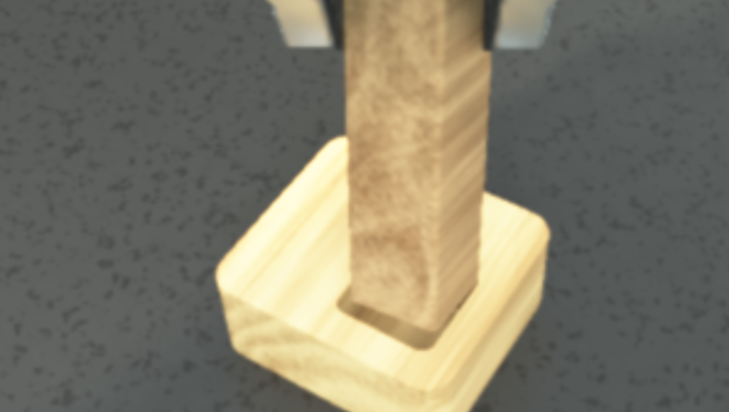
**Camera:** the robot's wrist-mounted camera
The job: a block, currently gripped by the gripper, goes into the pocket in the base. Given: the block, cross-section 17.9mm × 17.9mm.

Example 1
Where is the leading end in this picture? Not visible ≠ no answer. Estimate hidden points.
(415, 291)
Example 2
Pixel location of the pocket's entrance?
(407, 292)
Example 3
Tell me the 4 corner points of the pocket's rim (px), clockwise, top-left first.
(390, 233), (484, 276), (427, 356), (330, 307)
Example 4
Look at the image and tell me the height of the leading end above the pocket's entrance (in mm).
2.7 mm
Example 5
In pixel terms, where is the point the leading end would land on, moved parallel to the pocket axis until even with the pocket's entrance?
(415, 300)
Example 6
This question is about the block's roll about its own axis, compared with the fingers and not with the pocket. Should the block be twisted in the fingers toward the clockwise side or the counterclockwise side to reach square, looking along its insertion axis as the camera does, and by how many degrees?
the counterclockwise side, 28.7 degrees
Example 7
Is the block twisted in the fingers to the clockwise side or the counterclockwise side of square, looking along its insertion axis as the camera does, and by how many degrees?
the clockwise side, 28.7 degrees
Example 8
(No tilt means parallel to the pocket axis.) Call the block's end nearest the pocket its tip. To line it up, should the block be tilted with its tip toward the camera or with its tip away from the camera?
Tilt it 13.6° with its tip away from the camera.
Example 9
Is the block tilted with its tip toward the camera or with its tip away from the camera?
It's tilted 13.6° with its tip toward the camera.
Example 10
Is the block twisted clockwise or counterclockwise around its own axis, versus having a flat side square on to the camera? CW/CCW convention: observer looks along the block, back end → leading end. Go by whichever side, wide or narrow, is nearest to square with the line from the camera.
clockwise
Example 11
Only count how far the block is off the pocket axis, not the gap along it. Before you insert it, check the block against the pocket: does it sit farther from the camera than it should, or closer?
Closer
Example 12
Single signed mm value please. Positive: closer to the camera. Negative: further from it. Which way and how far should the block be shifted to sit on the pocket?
-1.9
